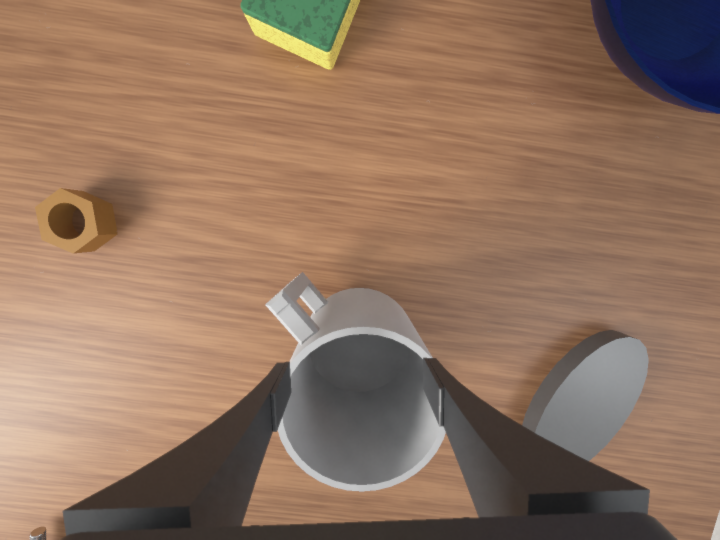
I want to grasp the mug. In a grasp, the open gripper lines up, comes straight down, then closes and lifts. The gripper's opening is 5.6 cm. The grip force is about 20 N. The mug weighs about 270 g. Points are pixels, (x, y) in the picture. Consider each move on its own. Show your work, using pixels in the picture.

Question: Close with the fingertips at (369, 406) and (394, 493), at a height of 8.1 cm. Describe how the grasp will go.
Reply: Way in: clear.
The fingers overlap it by 2.2 cm from their tips.
Width at the pads: 0.4 cm
Once gripped, the pads press on it head-on.
Weight: about 270 g
Center of mass: (354, 357), 4.7 cm horizontally from the middle of where it's gripped
The pads can hold that.
Answer: It's held firmly, and lifts cleanly.

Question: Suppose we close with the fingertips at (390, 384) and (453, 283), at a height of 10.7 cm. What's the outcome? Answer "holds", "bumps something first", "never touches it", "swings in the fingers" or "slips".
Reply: Way in: clear.
Between the pads: nothing. They close 0.5 cm short of it.
Answer: never touches it

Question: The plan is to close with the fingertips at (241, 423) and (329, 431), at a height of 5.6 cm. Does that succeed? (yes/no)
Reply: Way in: a finger hits the mug at (324, 475).
Answer: no

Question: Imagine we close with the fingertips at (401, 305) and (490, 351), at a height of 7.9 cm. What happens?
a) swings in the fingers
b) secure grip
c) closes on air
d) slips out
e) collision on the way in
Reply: Way in: clear.
Between the pads: nothing. They close 0.2 cm to the side of it.
Answer: c

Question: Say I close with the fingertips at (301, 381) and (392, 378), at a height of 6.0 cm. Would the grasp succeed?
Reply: Way in: a finger hits the mug at (287, 432).
Answer: No
